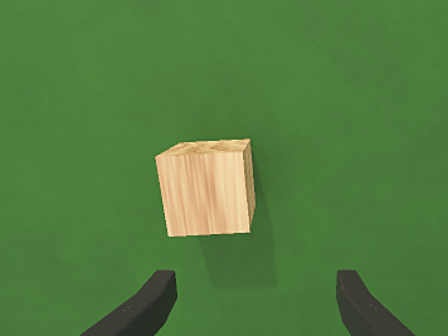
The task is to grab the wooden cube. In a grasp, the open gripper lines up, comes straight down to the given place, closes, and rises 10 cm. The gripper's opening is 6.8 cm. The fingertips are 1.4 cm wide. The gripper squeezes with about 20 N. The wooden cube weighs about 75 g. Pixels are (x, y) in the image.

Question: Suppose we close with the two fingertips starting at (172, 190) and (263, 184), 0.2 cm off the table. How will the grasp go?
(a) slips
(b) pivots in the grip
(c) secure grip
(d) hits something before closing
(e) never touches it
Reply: c
